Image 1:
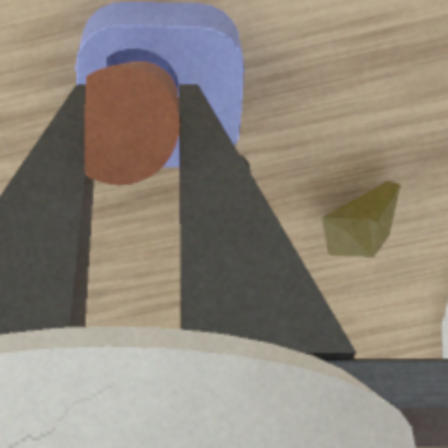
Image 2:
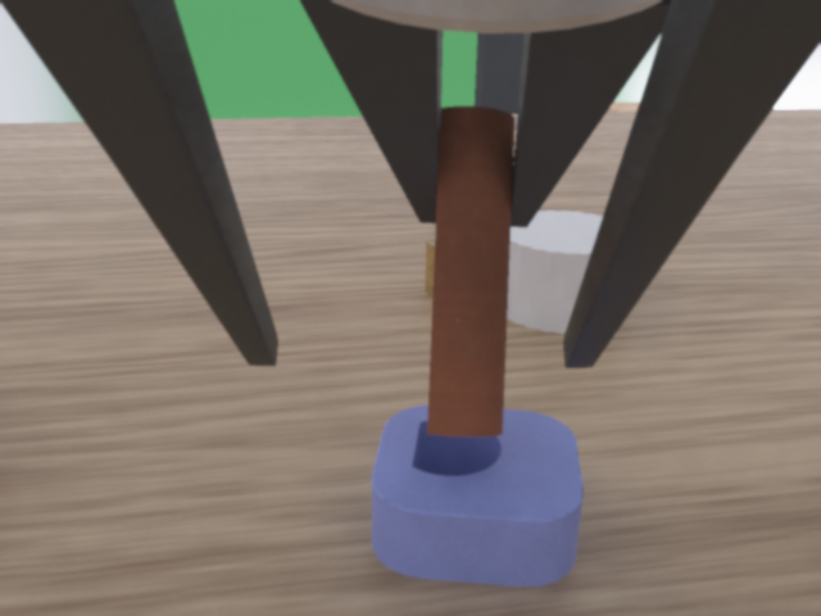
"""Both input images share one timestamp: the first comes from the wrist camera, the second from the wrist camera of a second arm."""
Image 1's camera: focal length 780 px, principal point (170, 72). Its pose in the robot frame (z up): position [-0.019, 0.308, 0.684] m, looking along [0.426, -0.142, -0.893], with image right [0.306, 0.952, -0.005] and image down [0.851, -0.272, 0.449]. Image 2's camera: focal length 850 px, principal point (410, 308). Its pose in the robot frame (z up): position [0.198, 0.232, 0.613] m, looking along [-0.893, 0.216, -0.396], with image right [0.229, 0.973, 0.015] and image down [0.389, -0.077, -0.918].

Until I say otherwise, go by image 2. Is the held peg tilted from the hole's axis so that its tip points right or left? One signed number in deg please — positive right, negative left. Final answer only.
0.0

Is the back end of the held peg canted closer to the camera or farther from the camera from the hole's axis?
Farther

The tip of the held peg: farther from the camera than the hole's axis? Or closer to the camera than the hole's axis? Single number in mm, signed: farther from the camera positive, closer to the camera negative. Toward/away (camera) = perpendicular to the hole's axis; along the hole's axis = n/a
-1.0

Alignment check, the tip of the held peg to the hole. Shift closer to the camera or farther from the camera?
Farther

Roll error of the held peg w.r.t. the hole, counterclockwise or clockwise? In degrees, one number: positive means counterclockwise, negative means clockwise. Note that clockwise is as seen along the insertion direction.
+1.2
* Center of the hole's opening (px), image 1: (134, 88)
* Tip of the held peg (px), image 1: (139, 100)
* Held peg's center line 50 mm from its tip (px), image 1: (124, 119)
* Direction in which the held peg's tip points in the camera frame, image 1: [0.01, -0.03, 1.00]
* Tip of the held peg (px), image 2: (455, 431)
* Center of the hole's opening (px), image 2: (448, 445)
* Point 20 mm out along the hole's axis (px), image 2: (452, 355)
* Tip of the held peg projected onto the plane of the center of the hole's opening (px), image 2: (454, 448)
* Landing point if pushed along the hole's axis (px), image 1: (140, 92)

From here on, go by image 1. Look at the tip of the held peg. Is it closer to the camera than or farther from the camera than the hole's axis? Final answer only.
Farther

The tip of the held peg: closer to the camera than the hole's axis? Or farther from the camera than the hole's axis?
Farther
